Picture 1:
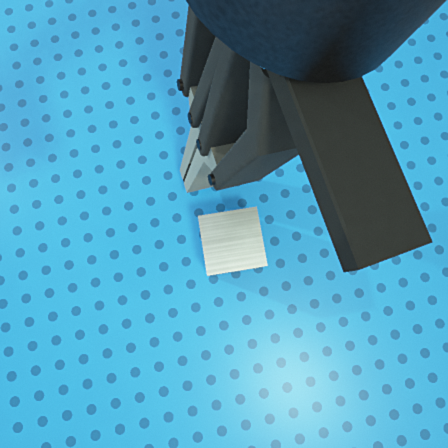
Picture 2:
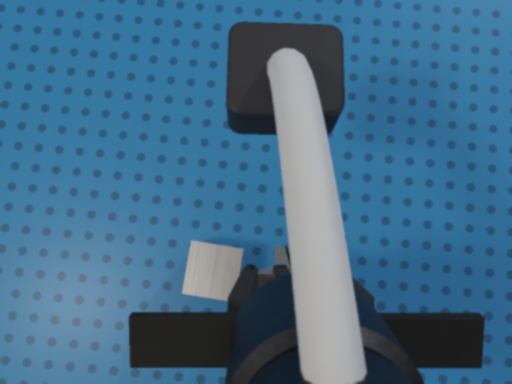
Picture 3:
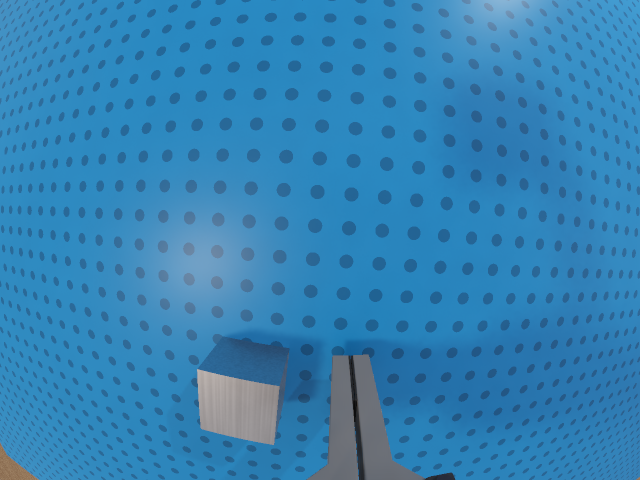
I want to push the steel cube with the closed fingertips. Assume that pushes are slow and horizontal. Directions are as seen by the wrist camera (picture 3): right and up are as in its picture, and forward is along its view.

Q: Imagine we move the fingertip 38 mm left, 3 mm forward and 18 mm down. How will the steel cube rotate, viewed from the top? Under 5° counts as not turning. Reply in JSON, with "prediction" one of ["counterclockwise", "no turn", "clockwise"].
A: {"prediction": "clockwise"}
